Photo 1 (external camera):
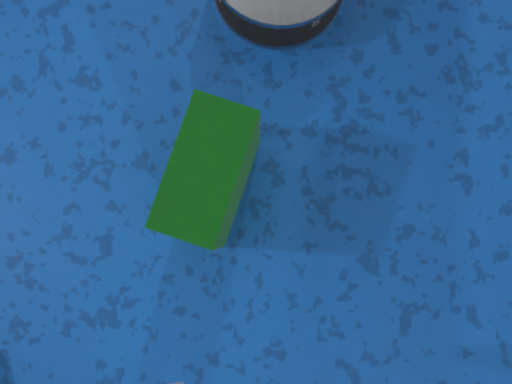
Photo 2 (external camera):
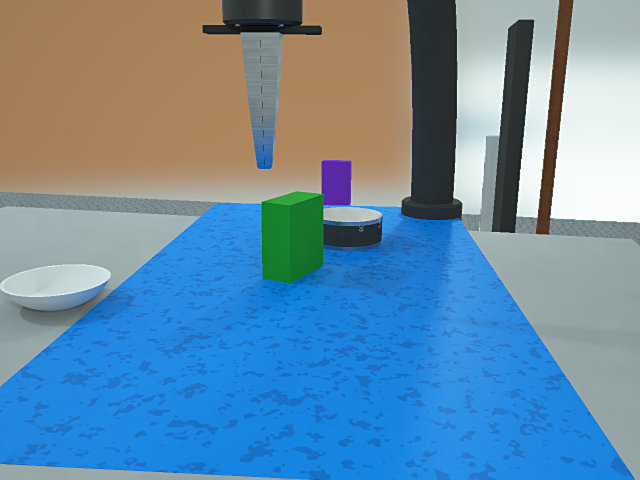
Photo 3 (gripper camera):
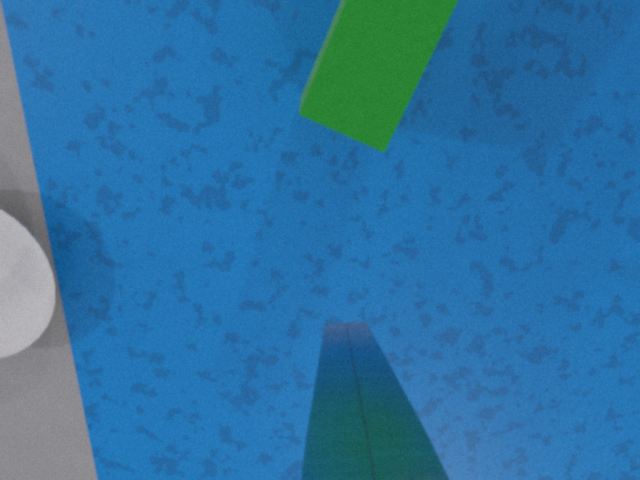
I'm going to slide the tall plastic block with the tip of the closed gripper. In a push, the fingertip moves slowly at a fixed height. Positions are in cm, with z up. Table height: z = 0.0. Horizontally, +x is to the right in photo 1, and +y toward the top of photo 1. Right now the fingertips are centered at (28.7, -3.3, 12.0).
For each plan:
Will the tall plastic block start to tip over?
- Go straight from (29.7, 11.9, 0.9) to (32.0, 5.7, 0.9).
No
